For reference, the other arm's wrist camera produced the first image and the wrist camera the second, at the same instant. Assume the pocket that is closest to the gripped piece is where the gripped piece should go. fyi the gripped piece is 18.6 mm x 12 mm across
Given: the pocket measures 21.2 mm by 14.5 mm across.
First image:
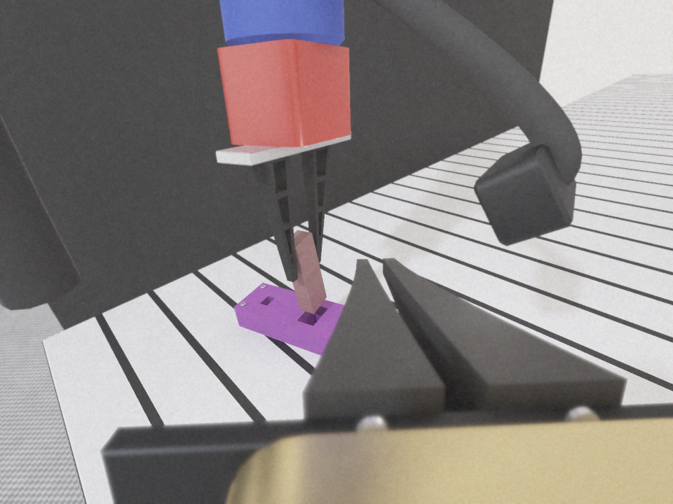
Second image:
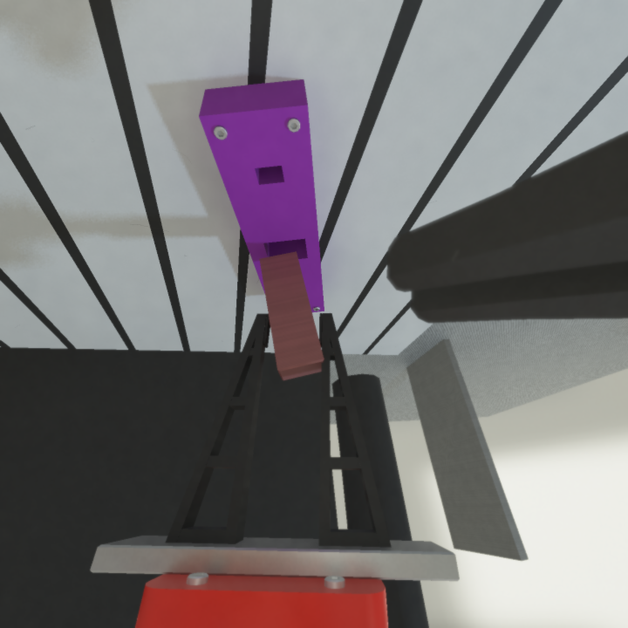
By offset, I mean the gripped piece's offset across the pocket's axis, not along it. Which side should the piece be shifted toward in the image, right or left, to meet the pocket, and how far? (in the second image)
Right, 3.7 mm
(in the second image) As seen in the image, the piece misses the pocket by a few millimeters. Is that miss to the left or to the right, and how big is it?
To the left, 3.7 mm
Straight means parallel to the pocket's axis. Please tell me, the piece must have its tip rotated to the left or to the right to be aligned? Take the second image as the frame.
To the right.
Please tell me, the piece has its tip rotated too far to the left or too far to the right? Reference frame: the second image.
Too far to the left.
